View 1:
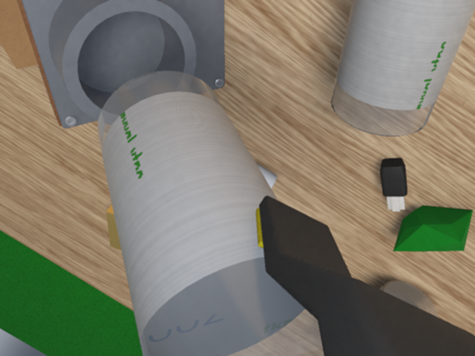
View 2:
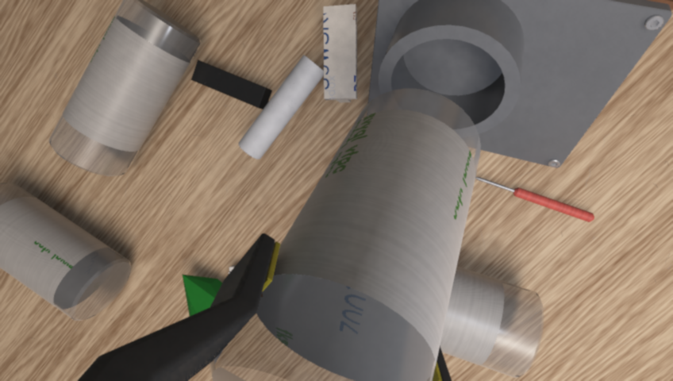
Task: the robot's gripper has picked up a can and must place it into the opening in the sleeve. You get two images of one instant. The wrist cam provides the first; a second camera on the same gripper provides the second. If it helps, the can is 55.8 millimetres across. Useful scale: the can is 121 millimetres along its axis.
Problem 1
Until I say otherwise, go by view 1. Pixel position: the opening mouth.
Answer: [134, 67]
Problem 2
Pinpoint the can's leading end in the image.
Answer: [161, 123]
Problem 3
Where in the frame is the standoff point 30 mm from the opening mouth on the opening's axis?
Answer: [155, 93]
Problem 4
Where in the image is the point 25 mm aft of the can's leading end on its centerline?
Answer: [175, 159]
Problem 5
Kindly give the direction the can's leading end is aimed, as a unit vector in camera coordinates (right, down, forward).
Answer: [-0.35, -0.66, 0.66]
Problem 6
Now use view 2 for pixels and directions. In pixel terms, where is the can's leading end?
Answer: [415, 142]
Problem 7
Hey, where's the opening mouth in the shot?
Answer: [445, 88]
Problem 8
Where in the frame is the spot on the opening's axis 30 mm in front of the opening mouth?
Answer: [435, 129]
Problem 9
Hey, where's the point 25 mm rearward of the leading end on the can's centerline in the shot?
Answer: [401, 178]
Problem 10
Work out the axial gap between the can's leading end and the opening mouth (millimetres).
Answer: 45
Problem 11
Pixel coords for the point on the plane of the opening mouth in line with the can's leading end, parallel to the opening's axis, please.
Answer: [433, 79]
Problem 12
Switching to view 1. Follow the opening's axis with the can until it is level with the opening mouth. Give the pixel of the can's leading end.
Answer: [129, 81]
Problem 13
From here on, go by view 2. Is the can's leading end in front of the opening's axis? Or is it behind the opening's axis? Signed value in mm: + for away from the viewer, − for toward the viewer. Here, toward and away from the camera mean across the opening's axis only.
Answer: -4
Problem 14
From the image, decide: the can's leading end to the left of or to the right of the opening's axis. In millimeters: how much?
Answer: 7 mm left
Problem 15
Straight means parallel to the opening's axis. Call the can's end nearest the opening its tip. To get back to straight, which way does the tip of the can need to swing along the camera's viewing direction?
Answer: Toward the camera
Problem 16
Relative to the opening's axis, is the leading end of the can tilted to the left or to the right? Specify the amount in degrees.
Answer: 3.6° right
